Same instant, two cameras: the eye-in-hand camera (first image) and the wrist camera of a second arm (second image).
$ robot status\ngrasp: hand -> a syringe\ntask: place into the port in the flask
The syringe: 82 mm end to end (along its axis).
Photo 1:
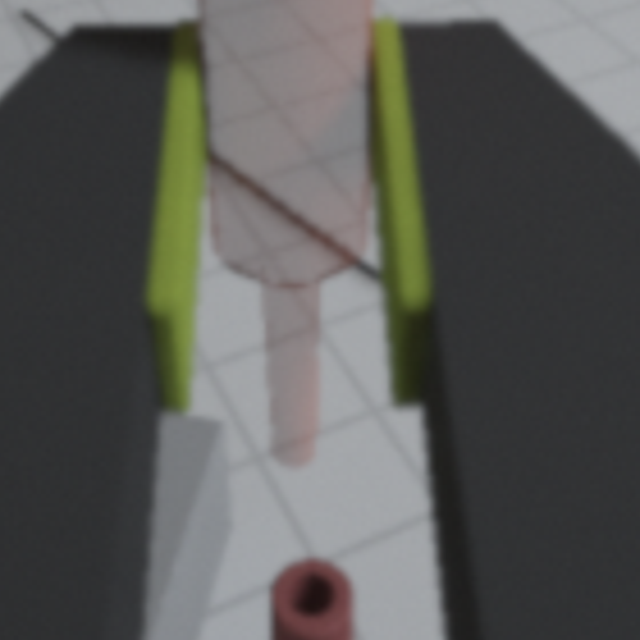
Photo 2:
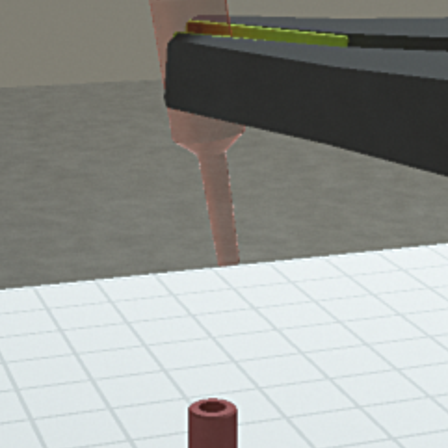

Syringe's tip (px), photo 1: [294, 452]
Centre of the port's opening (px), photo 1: [311, 594]
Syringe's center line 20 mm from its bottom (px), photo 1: [290, 253]
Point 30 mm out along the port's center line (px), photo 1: [311, 392]
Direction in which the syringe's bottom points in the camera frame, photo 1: [0.00, 0.87, 0.49]
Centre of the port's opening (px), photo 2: [212, 407]
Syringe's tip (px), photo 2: [229, 263]
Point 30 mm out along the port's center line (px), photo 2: [210, 238]
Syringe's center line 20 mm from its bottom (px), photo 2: [210, 143]
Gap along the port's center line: 26.2 mm
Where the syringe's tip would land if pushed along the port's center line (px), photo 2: [229, 411]
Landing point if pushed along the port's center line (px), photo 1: [296, 624]
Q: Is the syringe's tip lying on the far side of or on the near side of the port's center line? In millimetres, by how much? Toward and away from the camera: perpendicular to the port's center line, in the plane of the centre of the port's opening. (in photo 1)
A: Near side, 3.1 mm
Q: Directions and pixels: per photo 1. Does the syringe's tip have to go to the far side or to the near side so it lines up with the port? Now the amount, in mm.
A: Far side, 3.1 mm
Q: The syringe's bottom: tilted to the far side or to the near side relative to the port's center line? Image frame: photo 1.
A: Near side
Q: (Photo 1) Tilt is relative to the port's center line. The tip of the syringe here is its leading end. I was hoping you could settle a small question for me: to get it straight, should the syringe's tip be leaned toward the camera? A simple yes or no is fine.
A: No
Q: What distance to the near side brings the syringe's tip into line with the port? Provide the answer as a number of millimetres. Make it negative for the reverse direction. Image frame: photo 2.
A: -1.9
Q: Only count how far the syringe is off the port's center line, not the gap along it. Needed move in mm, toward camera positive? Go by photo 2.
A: -1.9 mm
